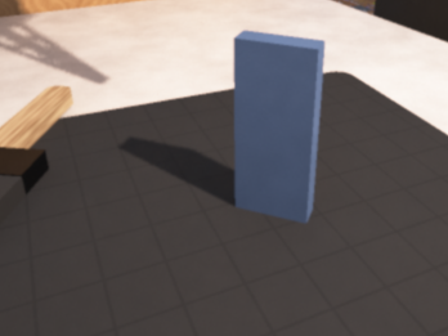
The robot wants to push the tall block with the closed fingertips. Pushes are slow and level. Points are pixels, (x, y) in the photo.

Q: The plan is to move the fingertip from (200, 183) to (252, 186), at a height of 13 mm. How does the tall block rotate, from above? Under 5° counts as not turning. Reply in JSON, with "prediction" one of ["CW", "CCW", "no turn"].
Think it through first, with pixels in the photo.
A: In the photo, it goes mostly right.
The center of mass is at (276, 130). Projected to the push's height, it's at (274, 188).
The push's line passes through the center of mass.
Pushing right, through the center of mass, slides it with almost no turn.
Answer: {"prediction": "no turn"}
